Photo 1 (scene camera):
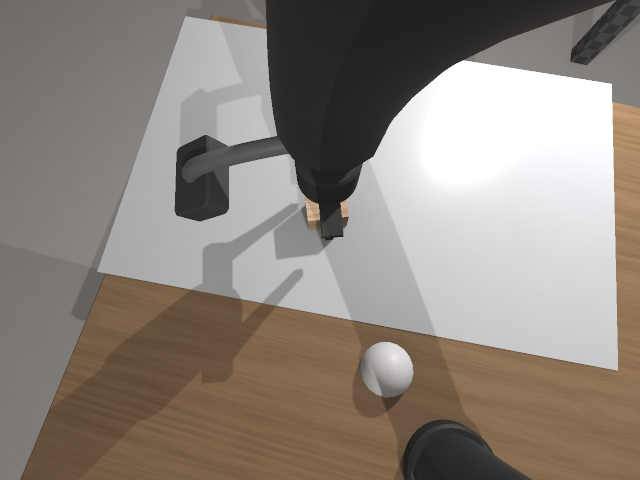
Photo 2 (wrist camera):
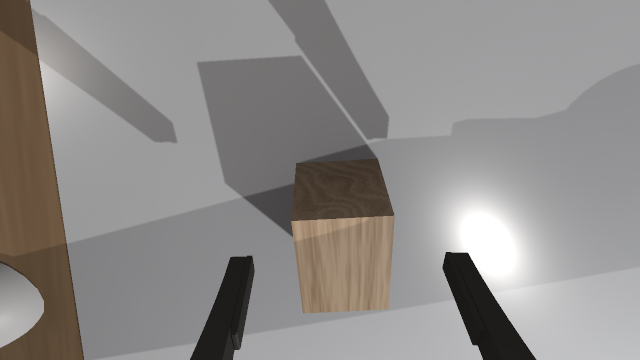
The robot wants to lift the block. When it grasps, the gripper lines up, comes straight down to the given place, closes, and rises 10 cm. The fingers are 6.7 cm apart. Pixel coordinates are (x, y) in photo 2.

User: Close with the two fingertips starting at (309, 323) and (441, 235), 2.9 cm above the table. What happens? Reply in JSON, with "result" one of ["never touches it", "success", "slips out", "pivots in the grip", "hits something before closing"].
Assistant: {"result": "slips out"}
